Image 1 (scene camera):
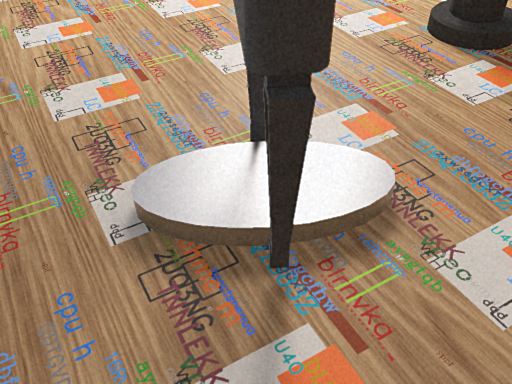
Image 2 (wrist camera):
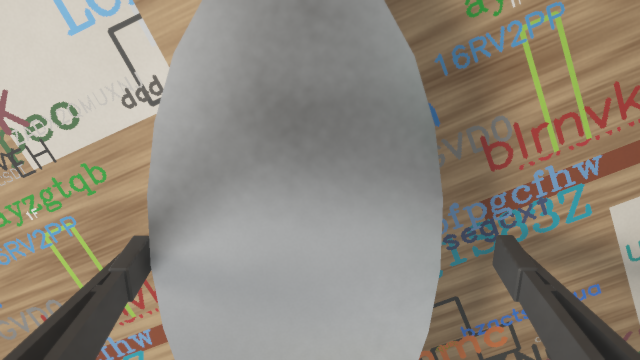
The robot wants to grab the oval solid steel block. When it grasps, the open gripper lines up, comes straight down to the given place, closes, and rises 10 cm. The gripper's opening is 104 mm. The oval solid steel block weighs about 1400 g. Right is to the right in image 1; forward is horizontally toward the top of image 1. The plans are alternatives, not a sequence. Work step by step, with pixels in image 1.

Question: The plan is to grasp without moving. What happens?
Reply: Open fingertips: (258, 149) and (278, 260)
Their height above the table: 7 mm
Way in: clear.
The fingers overlap it by 9 mm from their tips.
Width at the pads: 83 mm
Once gripped, the pads press on it head-on.
Weight: about 1400 g
Center of mass: (264, 189), 1 mm horizontally from the middle of where it's gripped
The pads can hold that.
Answer: It's held firmly, and lifts cleanly.

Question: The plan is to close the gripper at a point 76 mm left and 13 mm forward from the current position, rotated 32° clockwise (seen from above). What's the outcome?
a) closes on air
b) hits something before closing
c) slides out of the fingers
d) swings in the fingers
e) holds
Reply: Open fingertips: (100, 238) and (193, 144)
Their height above the table: 7 mm
Way in: clear.
The fingers overlap it by 9 mm from their tips.
They meet a corner or a slope.
That's too steep for friction to hold.
Answer: c

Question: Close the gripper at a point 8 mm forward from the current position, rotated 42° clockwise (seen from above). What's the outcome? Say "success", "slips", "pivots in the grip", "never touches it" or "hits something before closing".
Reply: Open fingertips: (215, 237) and (308, 150)
Their height above the table: 7 mm
Way in: a finger hits the oval solid steel block at (207, 223).
Answer: hits something before closing

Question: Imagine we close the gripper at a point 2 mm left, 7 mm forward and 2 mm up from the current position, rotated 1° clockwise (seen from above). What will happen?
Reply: Open fingertips: (256, 141) and (272, 248)
Their height above the table: 10 mm
Way in: clear.
The fingers overlap it by 7 mm from their tips.
Width at the pads: 83 mm
Once gripped, the pads press on it head-on.
Weight: about 1400 g
Center of mass: (264, 189), 1 mm horizontally from the middle of where it's gripped
The pads can hold that.
Answer: It's held firmly, and lifts cleanly.

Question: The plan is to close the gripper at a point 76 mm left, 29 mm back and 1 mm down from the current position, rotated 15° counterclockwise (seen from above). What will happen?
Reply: Open fingertips: (125, 181) and (159, 301)
Their height above the table: 6 mm
Way in: clear.
The fingers overlap it by 10 mm from their tips.
They only catch its edge, so the first finger pushes it aside.
Answer: A finger catches its edge, and pushes it aside.
